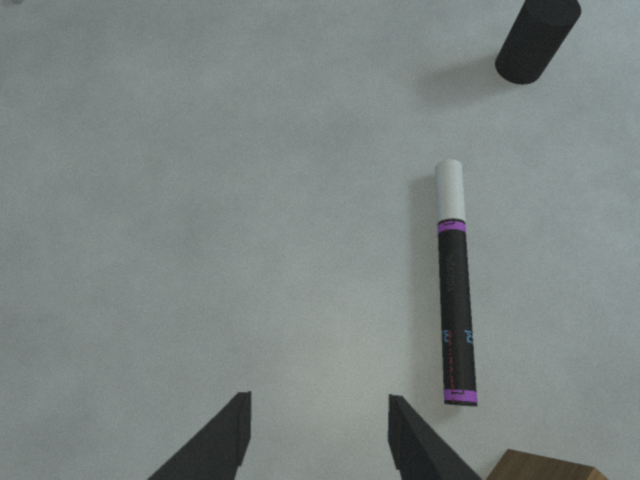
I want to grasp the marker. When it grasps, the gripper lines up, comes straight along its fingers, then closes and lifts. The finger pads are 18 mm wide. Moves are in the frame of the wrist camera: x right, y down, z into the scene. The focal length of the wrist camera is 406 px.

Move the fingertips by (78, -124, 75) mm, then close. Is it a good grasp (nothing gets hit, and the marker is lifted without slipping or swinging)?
No
